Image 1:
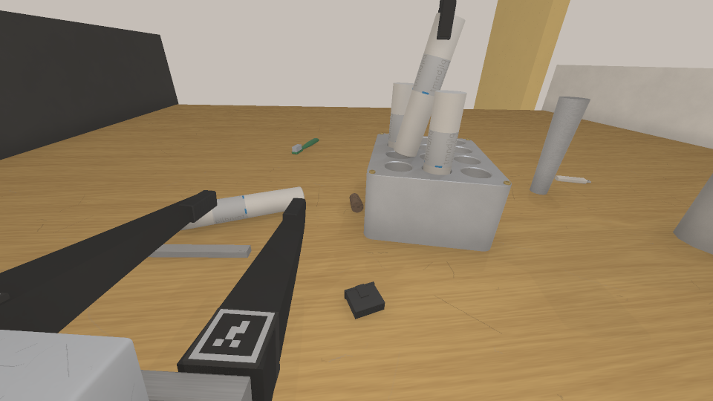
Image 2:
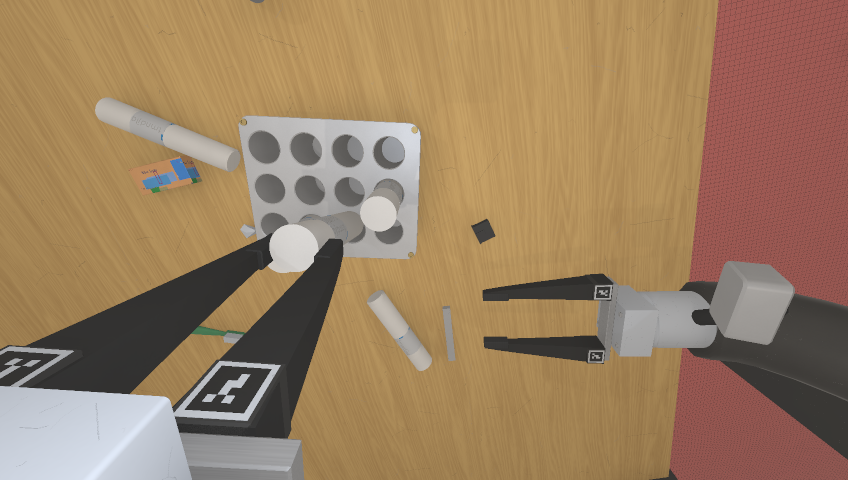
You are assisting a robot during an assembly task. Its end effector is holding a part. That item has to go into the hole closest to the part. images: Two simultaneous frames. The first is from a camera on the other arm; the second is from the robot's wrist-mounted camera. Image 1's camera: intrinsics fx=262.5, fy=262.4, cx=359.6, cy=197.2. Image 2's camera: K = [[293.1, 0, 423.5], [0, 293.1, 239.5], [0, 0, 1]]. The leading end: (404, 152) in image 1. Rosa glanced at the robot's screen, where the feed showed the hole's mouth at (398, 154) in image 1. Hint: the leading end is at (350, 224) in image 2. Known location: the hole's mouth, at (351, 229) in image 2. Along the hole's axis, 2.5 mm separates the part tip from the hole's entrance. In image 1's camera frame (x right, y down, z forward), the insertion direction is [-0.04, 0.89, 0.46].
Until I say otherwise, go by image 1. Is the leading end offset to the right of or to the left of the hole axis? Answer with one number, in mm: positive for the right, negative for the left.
6
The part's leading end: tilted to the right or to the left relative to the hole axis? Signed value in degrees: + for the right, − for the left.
-12
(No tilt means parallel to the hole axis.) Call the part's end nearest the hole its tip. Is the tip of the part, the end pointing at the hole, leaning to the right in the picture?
No
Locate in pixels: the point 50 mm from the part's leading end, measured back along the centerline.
(420, 106)
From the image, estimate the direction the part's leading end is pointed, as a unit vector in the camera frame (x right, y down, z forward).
[-0.24, 0.85, 0.47]
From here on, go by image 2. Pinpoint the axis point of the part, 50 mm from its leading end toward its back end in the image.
(335, 230)
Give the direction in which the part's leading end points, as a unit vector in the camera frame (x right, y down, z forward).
[-0.01, -0.15, 0.99]
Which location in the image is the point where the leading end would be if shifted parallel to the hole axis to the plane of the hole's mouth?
(350, 223)
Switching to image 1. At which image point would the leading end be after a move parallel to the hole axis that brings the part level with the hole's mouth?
(404, 155)
